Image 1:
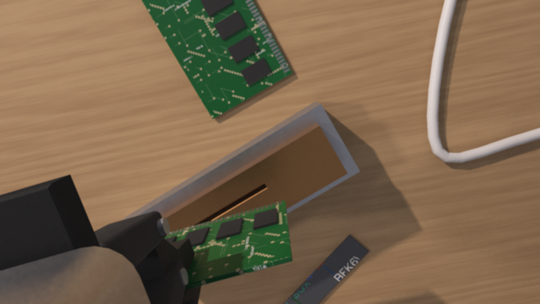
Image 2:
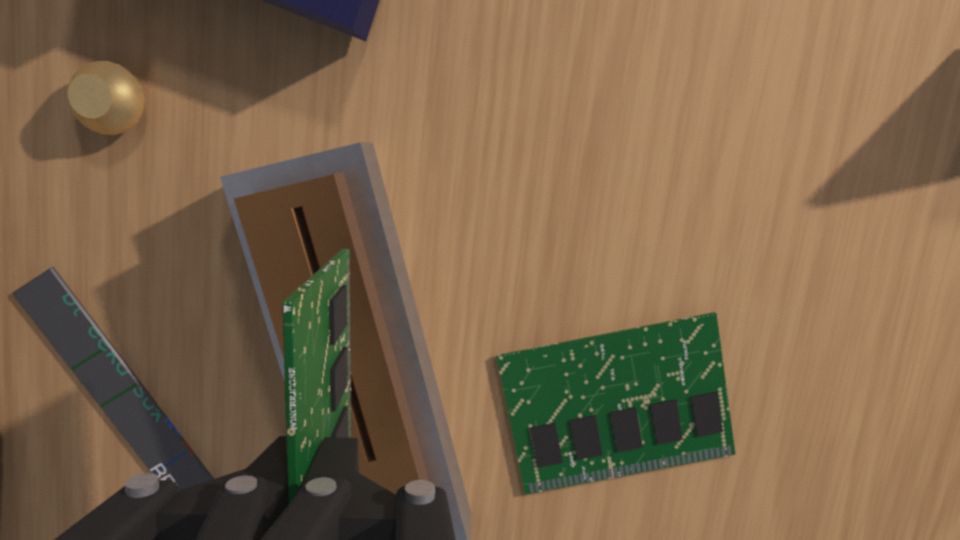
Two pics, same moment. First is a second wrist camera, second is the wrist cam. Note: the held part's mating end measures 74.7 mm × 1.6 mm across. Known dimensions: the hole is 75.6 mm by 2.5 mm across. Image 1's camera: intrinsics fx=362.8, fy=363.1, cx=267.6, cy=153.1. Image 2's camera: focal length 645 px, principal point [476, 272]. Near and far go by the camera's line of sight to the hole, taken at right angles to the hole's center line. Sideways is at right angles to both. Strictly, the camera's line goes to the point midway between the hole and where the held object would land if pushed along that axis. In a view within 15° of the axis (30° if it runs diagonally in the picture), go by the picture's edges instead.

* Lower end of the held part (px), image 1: [201, 225]
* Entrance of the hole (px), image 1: [201, 223]
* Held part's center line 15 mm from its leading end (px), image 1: [194, 239]
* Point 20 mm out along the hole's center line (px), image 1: [193, 240]
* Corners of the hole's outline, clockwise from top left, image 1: [140, 257], [263, 184], [265, 188], [143, 261]
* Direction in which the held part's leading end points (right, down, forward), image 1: [0.01, -0.18, 0.98]
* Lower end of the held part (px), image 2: [347, 401]
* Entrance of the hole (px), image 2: [336, 339]
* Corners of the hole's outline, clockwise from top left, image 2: [293, 211], [302, 209], [375, 458], [367, 460]
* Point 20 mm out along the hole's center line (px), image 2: [319, 364]
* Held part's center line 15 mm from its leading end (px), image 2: [336, 428]
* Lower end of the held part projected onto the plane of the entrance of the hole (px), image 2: [364, 365]
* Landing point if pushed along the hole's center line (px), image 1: [210, 205]
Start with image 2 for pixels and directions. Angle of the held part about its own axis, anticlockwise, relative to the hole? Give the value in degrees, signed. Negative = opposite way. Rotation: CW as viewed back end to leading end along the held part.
-15
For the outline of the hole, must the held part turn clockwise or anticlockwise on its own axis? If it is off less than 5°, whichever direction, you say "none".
Anticlockwise
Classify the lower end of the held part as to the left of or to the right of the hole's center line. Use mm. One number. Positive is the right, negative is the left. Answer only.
10
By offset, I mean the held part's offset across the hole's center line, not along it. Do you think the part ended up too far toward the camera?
No
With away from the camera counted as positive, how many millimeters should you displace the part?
-3 mm
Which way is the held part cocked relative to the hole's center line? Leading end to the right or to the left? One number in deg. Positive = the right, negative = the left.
-1
